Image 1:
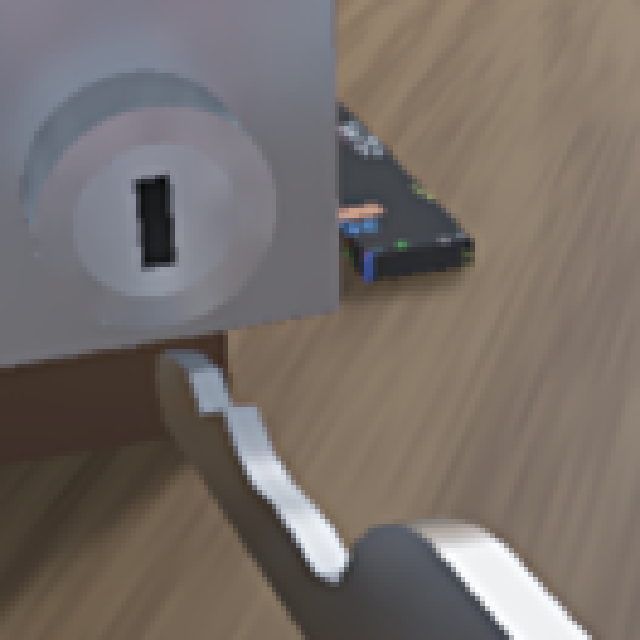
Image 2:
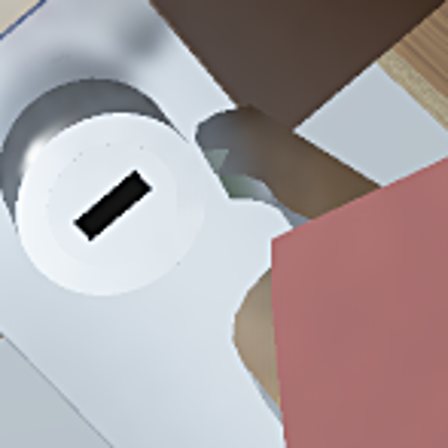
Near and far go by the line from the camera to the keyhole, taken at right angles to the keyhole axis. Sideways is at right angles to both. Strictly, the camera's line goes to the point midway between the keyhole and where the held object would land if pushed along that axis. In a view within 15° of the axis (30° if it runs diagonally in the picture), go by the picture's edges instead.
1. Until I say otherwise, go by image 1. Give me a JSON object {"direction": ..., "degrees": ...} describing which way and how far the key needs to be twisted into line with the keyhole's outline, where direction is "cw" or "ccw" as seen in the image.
{"direction": "ccw", "degrees": 11}
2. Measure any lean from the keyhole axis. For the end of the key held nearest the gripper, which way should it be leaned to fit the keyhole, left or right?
left
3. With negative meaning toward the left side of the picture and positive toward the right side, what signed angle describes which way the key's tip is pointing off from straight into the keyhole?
-7°
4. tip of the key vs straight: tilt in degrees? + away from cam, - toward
-7°
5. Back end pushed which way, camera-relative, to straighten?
Toward the camera.
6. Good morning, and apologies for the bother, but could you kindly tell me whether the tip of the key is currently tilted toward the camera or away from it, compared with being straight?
Toward
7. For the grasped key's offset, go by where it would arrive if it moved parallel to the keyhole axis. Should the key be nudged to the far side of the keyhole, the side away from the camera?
No
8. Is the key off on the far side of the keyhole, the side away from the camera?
Yes
